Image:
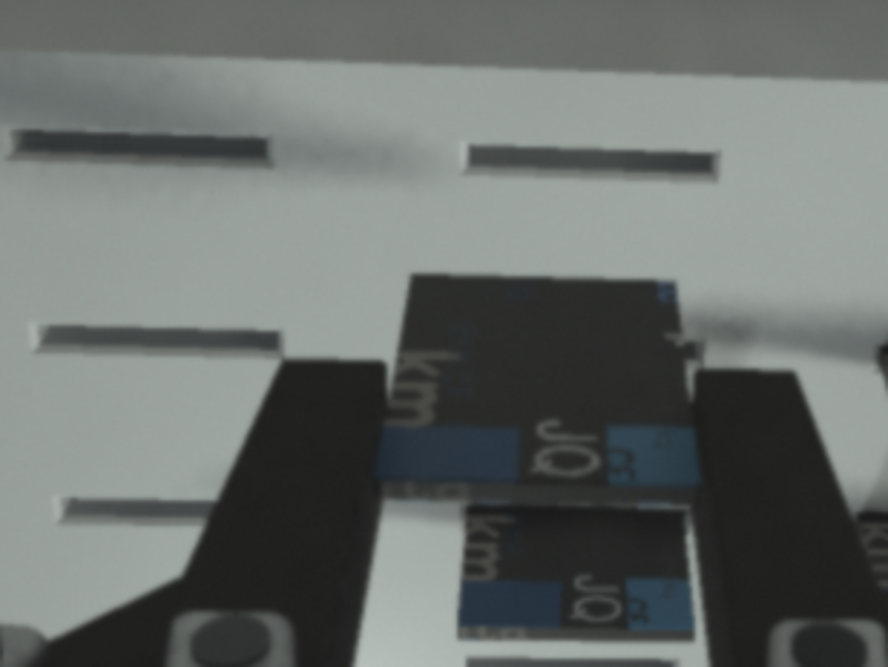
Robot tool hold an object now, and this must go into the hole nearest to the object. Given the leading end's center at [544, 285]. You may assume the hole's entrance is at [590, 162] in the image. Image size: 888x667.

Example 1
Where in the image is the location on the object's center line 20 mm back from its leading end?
[540, 405]
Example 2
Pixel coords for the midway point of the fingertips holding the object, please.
[540, 421]
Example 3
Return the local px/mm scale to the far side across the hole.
9.3
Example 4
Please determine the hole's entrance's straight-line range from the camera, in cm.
16.6 cm
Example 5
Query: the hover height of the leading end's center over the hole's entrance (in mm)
16.6
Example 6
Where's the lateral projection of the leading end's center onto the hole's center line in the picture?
[592, 239]
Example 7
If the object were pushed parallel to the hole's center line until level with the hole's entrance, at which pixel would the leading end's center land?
[546, 205]
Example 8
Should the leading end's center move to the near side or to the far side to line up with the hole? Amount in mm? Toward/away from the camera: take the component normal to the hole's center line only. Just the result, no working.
4.7 mm to the near side
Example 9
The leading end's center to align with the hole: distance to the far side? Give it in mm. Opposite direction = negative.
-4.7
